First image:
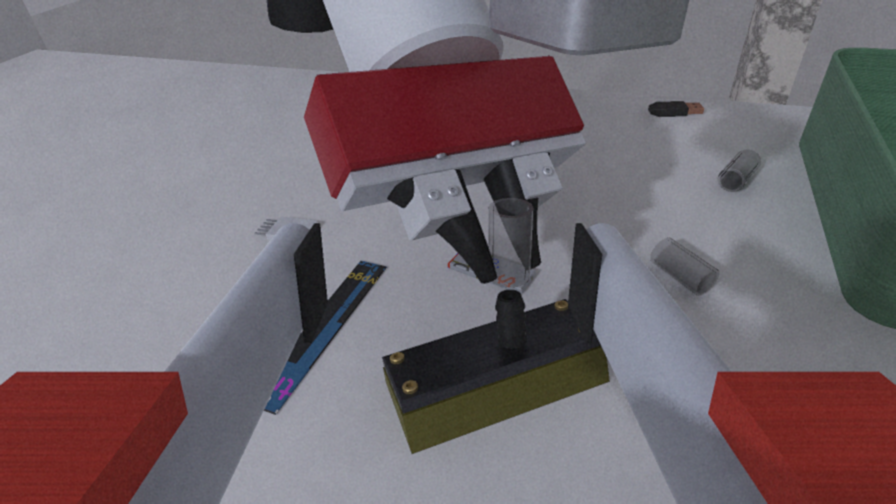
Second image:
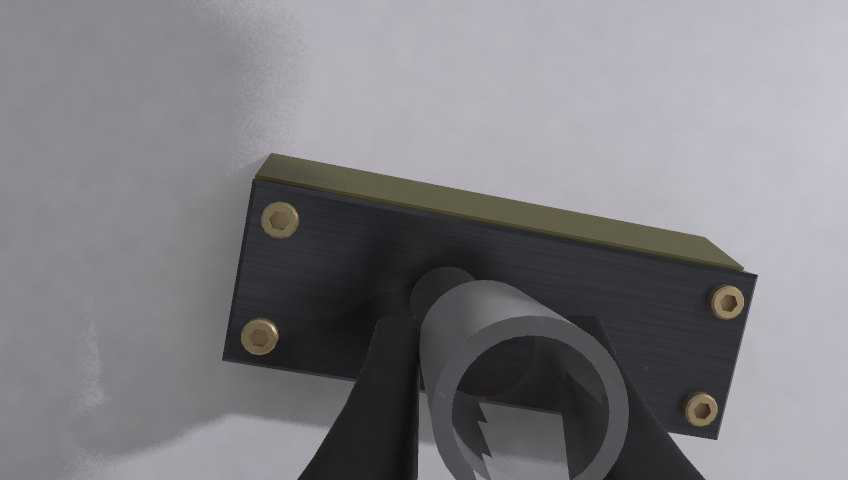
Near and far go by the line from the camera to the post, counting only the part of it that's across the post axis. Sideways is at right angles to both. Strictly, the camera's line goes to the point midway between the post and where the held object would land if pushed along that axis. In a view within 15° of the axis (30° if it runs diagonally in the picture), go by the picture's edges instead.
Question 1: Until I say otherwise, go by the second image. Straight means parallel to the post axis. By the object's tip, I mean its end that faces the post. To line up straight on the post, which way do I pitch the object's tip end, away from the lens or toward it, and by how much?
Toward the lens, 5.3°
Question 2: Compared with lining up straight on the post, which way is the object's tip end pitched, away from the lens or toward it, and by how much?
Away from the lens, 5.3°
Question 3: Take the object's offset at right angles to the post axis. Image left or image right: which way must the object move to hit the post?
Image left
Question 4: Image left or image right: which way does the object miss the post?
Image right
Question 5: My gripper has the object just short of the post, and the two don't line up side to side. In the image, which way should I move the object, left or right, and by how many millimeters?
Left, 1.3 mm
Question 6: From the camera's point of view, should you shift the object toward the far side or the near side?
The far side
